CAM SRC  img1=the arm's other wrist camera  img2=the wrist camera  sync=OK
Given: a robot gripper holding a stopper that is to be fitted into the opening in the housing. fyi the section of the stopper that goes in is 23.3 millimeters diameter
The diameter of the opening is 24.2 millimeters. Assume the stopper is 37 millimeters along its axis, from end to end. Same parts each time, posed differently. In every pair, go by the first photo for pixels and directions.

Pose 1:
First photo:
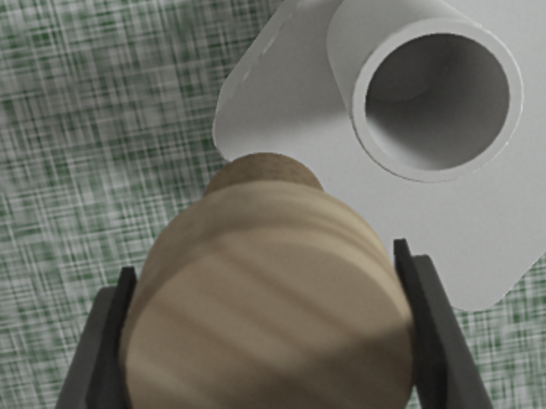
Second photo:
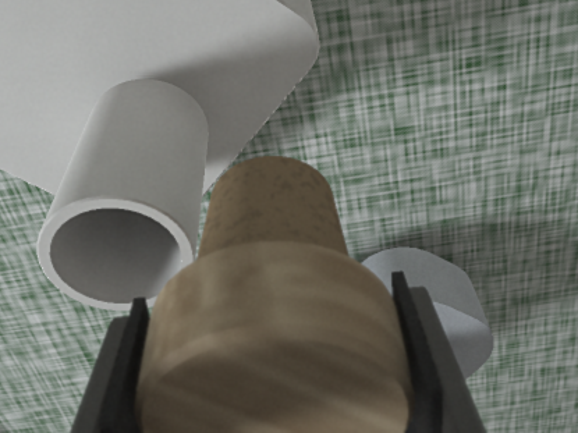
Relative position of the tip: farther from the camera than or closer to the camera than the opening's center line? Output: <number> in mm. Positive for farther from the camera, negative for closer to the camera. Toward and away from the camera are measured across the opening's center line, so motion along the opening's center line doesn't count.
6.9
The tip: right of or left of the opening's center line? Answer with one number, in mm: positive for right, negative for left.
-32.4
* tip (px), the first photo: (264, 211)

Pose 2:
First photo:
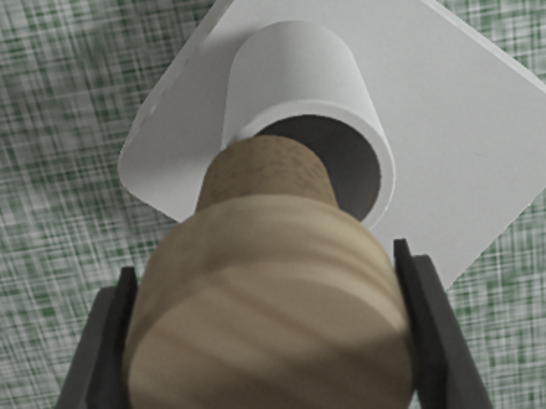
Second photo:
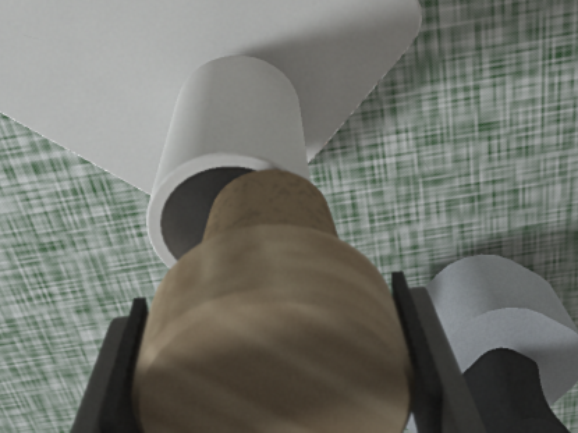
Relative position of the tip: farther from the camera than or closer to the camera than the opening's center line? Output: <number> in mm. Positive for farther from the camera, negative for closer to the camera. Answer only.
0.7
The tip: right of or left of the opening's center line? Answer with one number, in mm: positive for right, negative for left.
-6.7
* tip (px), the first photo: (266, 191)

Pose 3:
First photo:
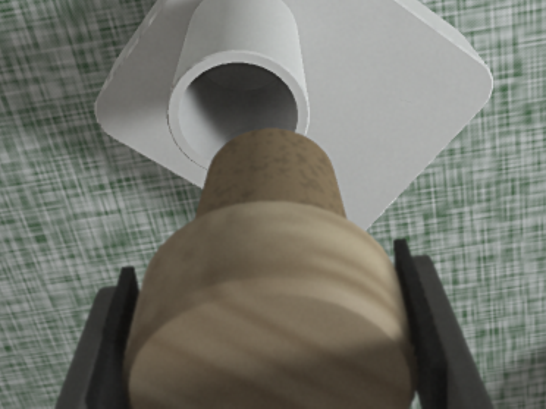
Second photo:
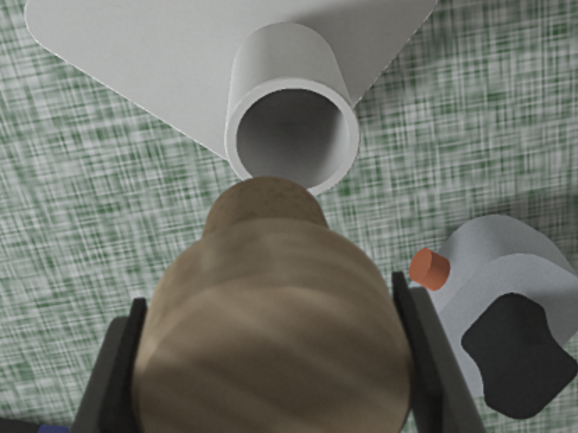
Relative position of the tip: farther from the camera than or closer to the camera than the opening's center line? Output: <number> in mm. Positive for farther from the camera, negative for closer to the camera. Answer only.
-3.5
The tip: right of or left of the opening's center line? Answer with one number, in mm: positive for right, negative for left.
6.0
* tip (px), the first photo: (271, 182)

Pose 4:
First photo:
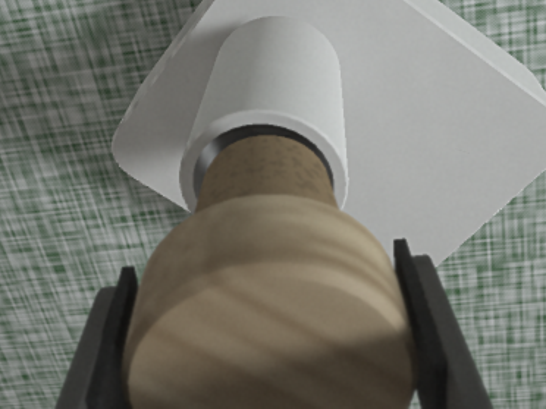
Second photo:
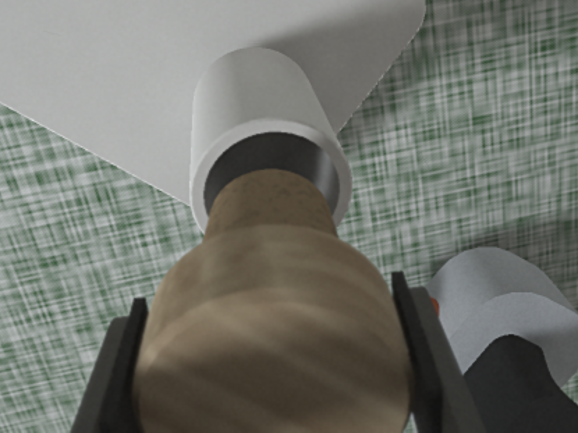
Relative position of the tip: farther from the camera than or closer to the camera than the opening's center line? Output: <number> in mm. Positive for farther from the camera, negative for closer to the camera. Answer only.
-2.6
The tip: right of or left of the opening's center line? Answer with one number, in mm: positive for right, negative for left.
0.6
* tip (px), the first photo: (266, 191)

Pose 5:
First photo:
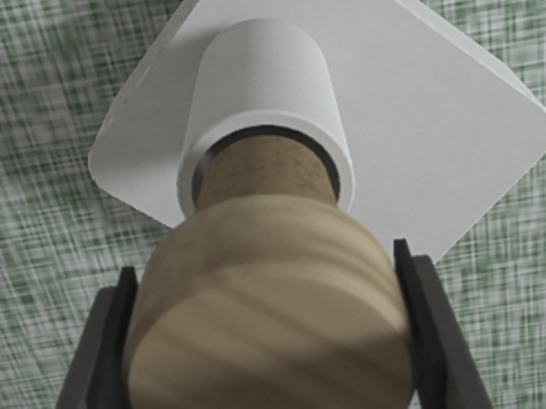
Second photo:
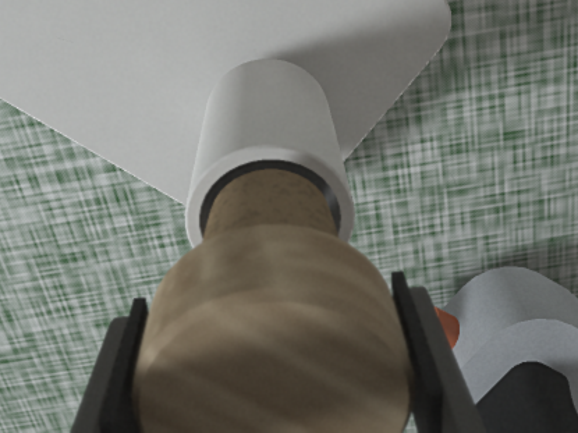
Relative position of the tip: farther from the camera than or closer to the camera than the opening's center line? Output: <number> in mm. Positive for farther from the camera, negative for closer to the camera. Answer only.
0.0
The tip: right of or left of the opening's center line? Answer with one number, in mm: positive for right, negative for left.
0.0
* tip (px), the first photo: (266, 191)

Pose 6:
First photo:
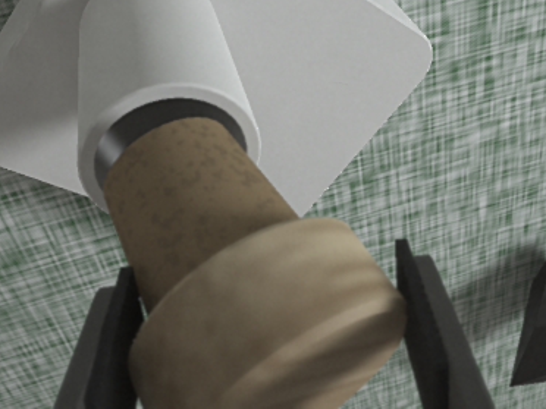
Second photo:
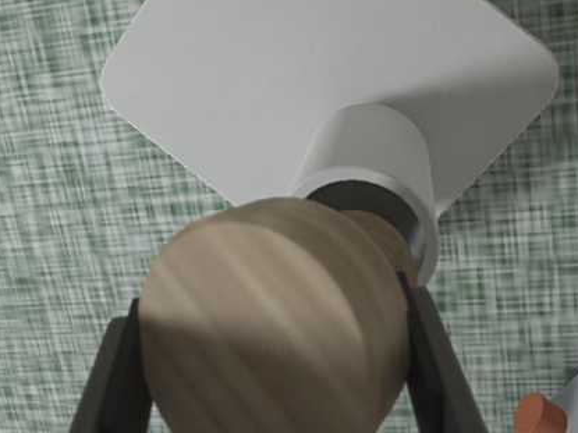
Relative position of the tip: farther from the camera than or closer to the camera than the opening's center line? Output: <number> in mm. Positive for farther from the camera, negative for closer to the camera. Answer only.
-2.5
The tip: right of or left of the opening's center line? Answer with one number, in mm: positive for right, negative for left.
-0.7
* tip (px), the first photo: (169, 168)
